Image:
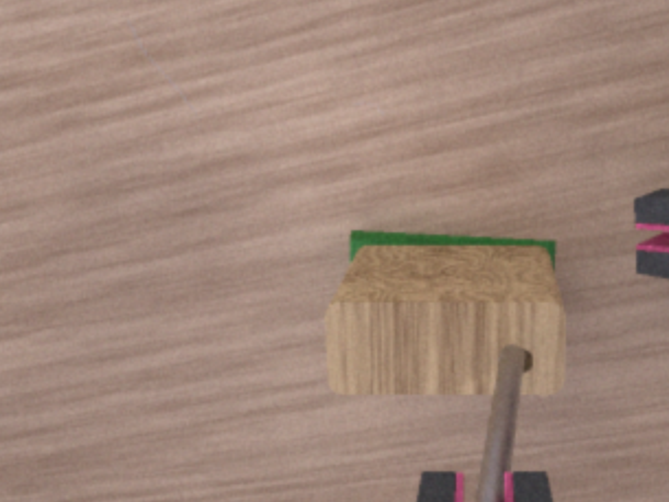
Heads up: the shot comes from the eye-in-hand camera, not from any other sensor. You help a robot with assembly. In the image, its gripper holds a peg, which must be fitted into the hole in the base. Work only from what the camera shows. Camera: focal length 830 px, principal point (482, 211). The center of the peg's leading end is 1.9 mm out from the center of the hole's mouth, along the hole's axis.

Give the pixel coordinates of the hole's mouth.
(520, 361)
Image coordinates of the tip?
(512, 353)
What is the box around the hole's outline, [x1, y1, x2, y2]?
[507, 348, 533, 373]
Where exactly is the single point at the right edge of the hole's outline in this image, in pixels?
(533, 359)
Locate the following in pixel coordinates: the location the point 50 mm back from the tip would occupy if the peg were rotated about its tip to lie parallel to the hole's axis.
(522, 456)
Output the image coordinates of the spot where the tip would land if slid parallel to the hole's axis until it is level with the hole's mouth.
(512, 350)
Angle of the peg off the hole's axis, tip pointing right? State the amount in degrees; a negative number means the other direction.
8
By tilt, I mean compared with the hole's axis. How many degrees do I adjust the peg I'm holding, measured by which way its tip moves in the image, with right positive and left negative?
-8°
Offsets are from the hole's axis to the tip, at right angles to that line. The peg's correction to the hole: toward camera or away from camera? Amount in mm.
Away from camera, 3.2 mm.
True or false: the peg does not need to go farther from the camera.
False
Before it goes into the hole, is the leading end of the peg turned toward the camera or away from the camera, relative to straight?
toward
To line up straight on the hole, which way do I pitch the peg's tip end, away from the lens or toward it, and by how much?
Away from the lens, 10°
